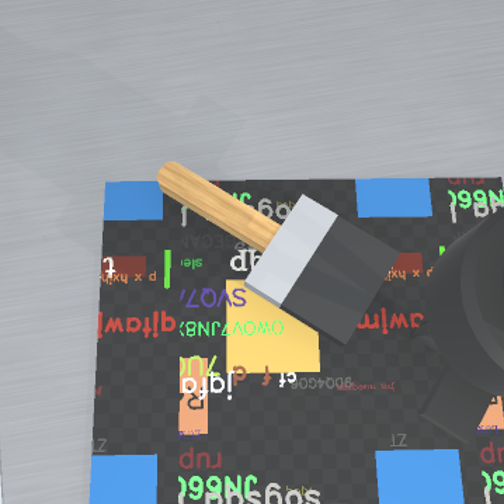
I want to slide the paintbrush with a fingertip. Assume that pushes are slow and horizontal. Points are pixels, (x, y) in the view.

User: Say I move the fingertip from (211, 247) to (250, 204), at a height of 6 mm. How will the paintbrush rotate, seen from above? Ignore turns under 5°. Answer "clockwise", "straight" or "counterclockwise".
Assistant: clockwise
